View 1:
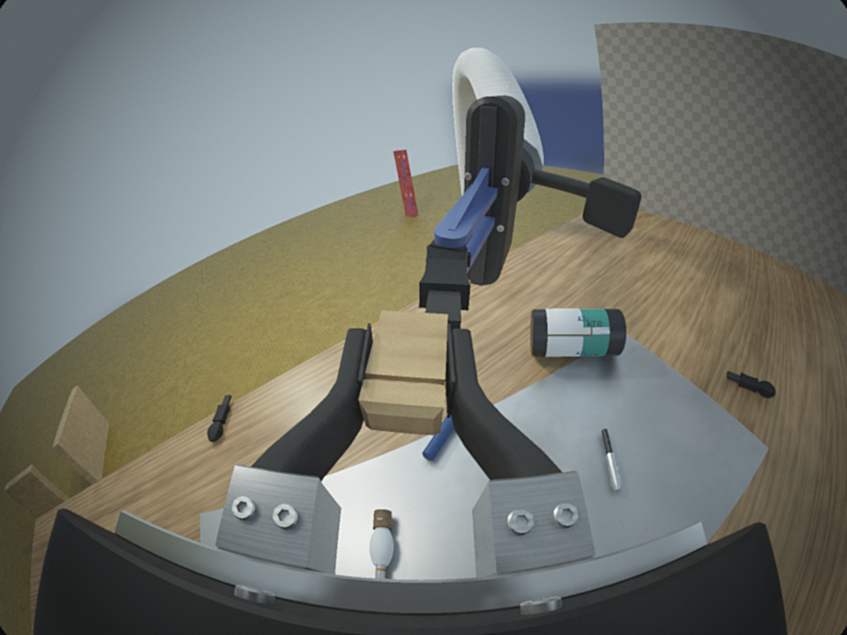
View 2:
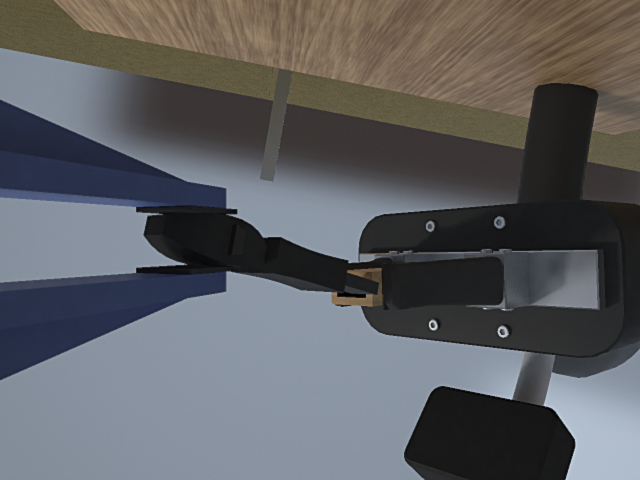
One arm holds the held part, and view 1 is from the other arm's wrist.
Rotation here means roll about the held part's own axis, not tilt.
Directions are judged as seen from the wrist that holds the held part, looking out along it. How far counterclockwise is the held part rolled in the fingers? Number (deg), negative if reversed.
0.8
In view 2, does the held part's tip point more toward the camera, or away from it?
Away
